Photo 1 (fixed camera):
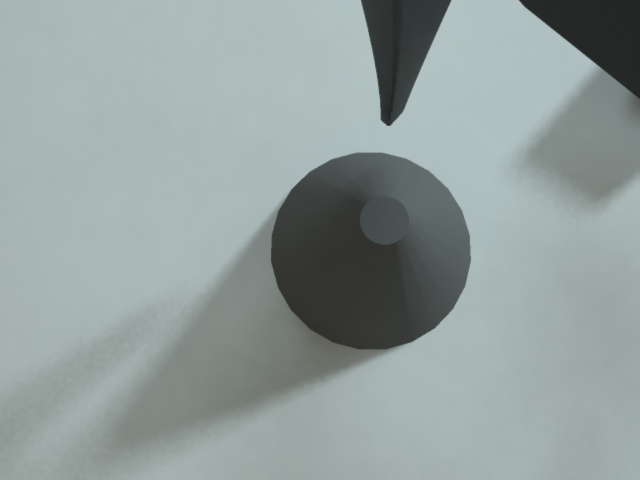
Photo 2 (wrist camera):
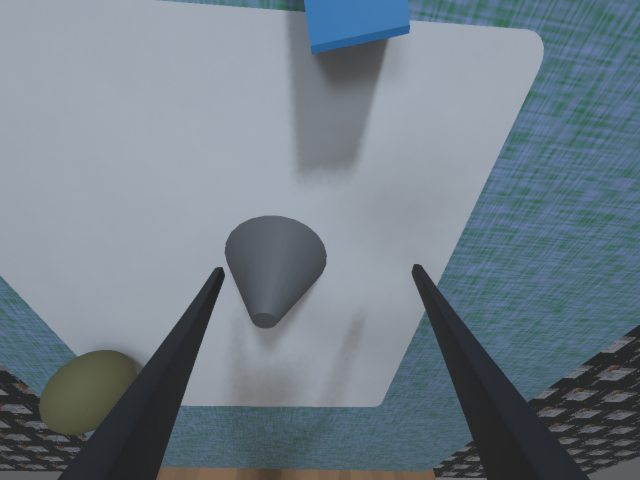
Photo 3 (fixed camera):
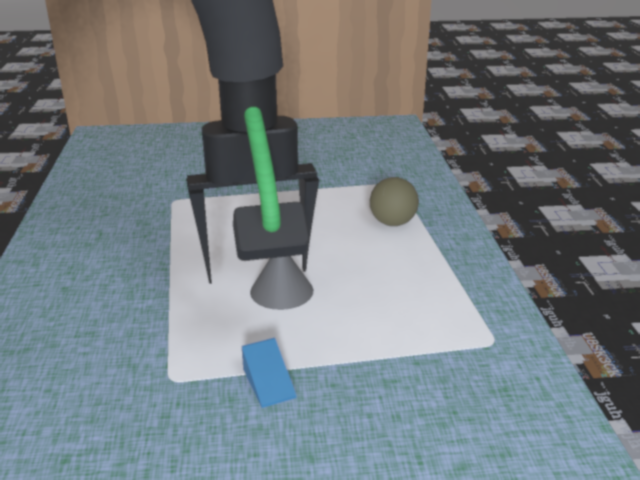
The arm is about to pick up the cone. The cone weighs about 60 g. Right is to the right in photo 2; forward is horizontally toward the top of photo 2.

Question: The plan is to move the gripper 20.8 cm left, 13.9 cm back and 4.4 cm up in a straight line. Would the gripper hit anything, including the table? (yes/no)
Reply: no
